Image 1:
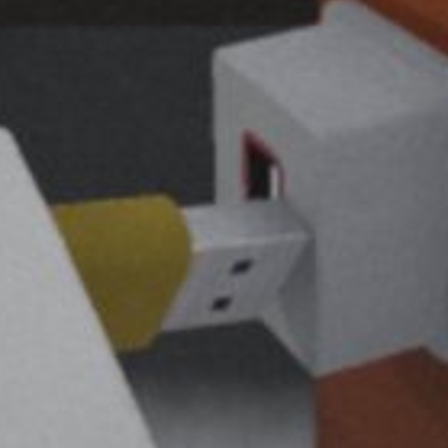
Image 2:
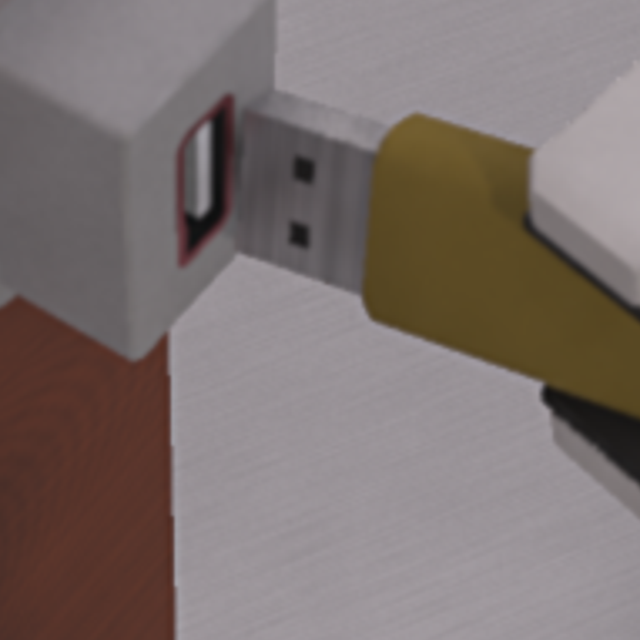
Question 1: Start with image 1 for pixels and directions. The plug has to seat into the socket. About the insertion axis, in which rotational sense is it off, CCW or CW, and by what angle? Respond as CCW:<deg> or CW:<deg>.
CW:21
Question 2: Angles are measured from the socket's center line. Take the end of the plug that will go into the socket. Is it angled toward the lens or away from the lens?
Away from the lens
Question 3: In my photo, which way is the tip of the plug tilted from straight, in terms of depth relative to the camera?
Away from the camera
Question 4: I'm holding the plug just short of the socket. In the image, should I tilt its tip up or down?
Up
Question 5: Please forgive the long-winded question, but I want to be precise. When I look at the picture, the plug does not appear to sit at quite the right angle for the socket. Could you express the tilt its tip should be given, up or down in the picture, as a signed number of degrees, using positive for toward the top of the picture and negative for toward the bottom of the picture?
+7°
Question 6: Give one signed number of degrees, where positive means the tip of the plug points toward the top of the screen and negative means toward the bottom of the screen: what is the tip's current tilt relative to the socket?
-7
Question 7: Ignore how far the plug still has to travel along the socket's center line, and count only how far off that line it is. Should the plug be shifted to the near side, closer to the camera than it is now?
No
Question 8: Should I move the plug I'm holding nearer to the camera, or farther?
I should move it farther.
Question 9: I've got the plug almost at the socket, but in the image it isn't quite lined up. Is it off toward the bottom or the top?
bottom
